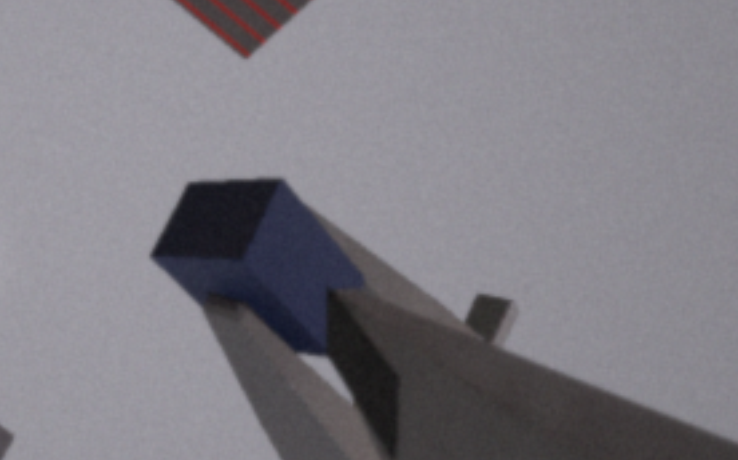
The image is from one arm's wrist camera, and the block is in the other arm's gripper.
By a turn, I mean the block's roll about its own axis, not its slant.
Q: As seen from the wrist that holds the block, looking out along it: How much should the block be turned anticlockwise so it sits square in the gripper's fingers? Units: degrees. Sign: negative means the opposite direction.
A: 8
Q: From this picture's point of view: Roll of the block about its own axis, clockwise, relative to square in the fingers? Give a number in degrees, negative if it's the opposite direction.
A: -8
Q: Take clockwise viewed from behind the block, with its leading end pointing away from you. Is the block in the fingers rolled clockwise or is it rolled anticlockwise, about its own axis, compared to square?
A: clockwise
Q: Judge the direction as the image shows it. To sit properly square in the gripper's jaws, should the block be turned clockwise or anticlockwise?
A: clockwise
